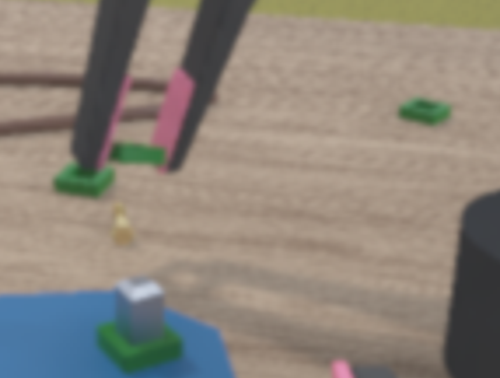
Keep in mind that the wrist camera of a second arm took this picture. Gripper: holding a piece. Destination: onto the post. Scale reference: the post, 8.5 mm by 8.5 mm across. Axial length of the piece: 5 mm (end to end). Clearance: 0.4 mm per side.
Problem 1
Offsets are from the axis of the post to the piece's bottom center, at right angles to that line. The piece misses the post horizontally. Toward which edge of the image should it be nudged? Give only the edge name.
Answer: right

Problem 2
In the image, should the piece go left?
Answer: No

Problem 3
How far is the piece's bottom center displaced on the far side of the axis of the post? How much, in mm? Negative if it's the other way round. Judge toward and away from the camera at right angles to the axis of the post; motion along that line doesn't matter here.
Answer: +54

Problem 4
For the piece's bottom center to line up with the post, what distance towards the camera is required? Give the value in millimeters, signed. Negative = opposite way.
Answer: +54

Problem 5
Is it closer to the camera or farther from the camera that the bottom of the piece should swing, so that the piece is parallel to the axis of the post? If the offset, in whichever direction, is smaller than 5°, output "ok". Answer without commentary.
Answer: Farther

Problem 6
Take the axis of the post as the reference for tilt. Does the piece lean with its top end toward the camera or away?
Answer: away

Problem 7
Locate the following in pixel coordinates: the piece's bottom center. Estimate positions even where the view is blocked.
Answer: [125, 162]

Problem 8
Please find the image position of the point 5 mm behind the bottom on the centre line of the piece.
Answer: [127, 144]

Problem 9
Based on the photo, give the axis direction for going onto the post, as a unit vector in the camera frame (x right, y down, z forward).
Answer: [-0.02, 0.92, 0.39]

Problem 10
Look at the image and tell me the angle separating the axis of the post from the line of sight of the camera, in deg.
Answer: 62°

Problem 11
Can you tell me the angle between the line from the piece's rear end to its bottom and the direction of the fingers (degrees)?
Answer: 24°

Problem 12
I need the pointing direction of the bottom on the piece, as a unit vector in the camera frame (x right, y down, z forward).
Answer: [-0.09, 0.99, 0.07]

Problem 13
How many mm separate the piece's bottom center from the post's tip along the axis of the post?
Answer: 8 mm

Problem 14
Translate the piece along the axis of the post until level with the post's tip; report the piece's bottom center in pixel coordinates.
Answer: [125, 189]
